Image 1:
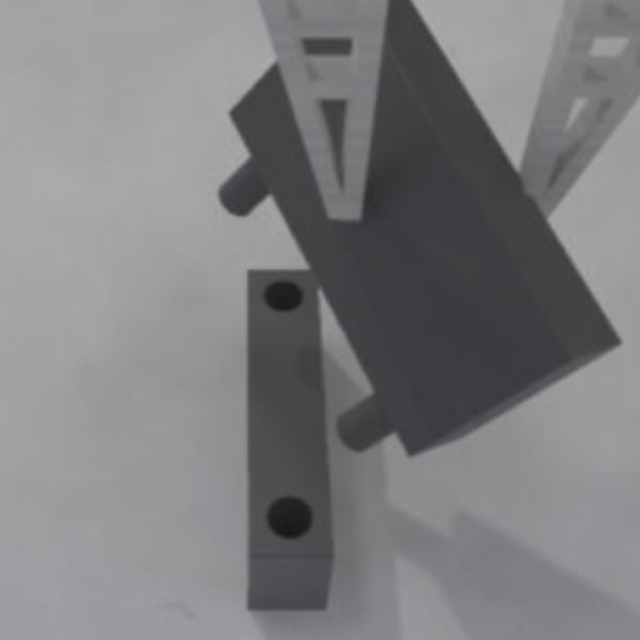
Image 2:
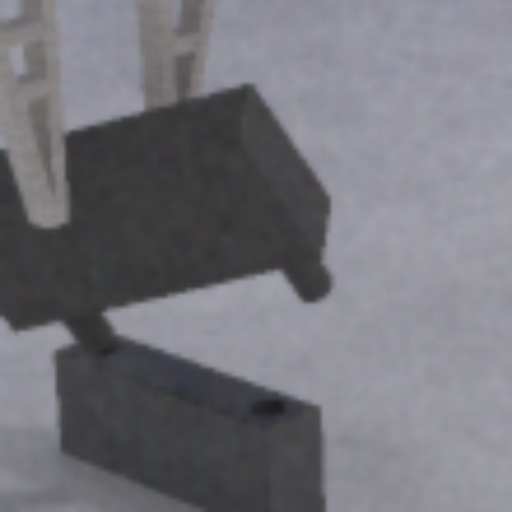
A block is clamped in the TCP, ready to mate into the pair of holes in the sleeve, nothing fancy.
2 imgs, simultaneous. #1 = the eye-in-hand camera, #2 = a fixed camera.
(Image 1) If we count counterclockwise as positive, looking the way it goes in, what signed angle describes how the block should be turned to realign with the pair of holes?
-31°

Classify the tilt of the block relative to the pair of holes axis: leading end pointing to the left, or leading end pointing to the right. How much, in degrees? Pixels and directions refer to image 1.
35° left

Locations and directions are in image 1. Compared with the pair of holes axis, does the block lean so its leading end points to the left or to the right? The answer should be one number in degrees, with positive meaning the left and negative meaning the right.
35

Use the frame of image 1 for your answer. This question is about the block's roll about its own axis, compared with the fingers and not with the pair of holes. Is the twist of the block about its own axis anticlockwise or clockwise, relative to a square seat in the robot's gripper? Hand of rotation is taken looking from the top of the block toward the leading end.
anticlockwise

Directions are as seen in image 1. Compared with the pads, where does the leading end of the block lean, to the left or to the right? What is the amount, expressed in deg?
35° left

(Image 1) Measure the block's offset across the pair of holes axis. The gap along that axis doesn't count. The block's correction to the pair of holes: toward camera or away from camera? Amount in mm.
Toward camera, 7.7 mm.

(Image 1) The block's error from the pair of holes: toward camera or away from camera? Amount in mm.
Away from camera, 7.7 mm.
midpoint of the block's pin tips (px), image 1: x=289, y=313
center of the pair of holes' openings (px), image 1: x=286, y=398
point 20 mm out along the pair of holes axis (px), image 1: x=290, y=330
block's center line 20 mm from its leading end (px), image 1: x=365, y=251
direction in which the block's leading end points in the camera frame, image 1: [-0.57, 0.52, 0.64]
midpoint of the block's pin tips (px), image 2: x=207, y=315
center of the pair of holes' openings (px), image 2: x=183, y=377
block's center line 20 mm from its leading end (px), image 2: x=155, y=247
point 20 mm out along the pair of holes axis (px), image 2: x=178, y=276
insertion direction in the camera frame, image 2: [0.04, 0.91, 0.42]
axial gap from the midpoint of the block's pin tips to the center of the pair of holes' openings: 14.4 mm
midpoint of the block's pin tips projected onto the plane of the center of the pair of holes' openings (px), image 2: x=210, y=387
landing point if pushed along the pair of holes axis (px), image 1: x=286, y=361

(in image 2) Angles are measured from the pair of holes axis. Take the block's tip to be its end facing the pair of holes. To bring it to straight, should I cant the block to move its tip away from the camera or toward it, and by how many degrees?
Tip toward the camera, 24°

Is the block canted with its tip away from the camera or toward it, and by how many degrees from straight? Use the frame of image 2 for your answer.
Tip away from the camera, 24°

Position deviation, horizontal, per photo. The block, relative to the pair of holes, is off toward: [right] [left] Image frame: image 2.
Right

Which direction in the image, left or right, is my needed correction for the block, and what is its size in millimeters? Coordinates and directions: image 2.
Left, 4.9 mm
